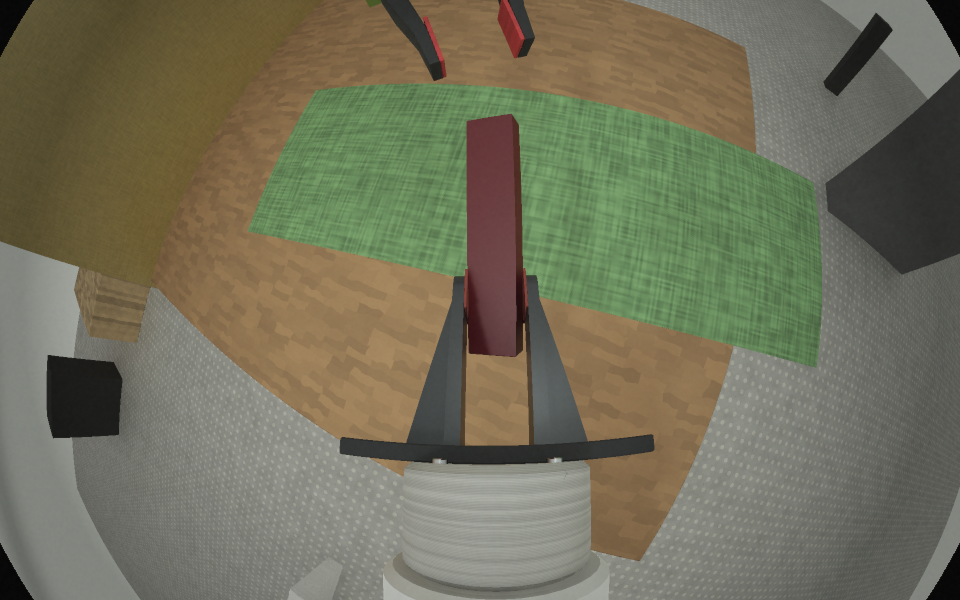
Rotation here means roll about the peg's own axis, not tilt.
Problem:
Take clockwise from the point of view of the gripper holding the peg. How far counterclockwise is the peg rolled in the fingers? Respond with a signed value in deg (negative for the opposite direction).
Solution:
18
